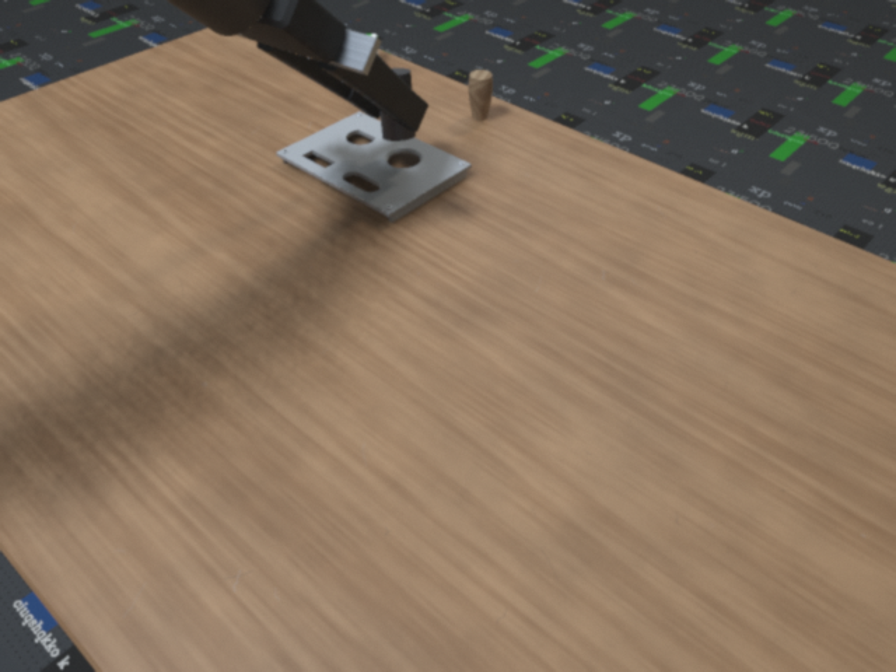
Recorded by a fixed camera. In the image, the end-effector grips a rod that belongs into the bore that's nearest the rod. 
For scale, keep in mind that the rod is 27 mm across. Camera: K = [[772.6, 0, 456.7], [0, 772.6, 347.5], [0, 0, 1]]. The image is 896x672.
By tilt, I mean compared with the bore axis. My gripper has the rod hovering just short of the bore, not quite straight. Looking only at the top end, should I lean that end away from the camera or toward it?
Toward the camera.

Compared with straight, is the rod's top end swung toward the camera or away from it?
The top end is swung away from the camera.

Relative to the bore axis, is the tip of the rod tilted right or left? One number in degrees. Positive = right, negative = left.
2.5

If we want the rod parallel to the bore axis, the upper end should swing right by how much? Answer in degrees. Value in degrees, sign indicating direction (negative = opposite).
2.5

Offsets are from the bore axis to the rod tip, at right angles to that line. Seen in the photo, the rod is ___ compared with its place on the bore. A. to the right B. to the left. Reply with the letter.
B

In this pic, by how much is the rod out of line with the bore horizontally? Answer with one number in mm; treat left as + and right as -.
+2.7 mm

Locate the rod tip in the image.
(399, 136)

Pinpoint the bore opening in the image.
(403, 157)

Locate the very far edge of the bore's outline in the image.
(403, 149)

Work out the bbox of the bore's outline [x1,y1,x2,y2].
[387, 149, 420, 166]

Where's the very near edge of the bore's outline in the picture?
(404, 166)

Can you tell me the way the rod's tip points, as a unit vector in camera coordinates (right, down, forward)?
[0.05, 0.85, 0.52]

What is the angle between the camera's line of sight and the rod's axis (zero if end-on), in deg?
74.0 deg

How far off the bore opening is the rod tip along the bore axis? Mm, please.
21.0 mm

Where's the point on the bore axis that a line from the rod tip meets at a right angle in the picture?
(402, 134)

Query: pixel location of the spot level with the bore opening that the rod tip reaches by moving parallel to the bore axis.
(400, 159)
